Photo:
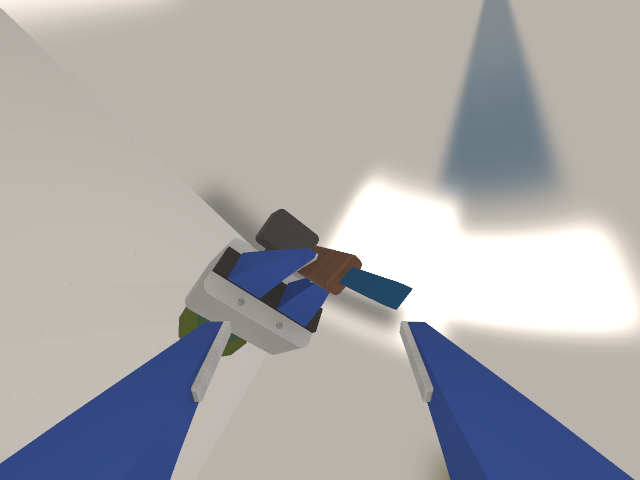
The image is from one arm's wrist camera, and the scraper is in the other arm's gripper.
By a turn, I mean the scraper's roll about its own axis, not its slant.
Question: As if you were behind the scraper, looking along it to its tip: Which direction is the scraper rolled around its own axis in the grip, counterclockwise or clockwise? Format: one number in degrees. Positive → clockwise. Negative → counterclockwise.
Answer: -8.3
